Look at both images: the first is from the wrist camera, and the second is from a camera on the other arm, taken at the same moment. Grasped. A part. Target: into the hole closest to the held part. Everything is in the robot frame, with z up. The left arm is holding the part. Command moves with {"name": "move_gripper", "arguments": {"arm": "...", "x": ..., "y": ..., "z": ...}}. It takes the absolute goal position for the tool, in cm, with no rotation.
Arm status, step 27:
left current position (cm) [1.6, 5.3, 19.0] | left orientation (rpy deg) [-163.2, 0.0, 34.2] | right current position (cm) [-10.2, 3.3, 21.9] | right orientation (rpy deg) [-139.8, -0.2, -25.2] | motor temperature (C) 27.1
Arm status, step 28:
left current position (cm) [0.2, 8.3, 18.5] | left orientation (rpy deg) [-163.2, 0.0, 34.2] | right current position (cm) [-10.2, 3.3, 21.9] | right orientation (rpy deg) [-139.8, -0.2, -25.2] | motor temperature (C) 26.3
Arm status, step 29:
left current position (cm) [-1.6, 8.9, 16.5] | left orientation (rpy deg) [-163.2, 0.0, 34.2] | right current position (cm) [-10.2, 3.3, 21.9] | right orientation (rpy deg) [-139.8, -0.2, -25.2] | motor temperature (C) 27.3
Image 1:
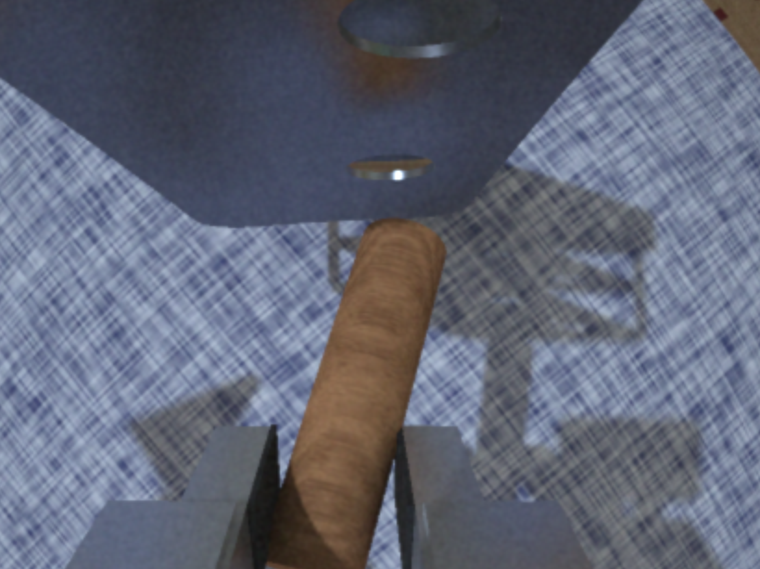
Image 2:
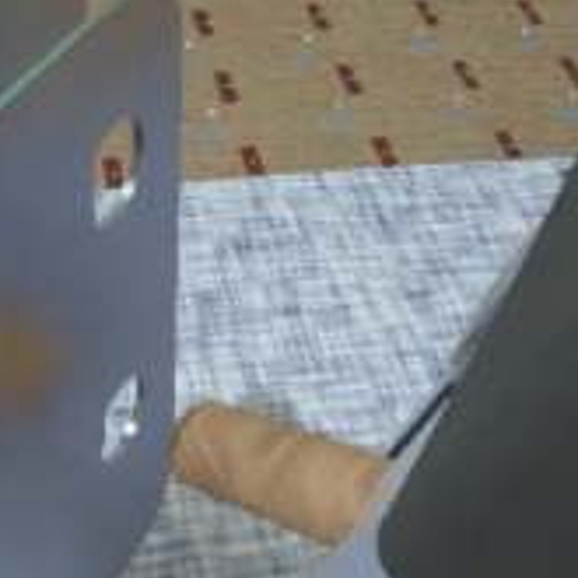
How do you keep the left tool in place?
{"name": "move_gripper", "arguments": {"arm": "left", "x": -1.6, "y": 8.9, "z": 16.5}}

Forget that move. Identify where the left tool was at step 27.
[1.6, 5.3, 19.0]

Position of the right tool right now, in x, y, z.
[-10.2, 3.3, 21.9]
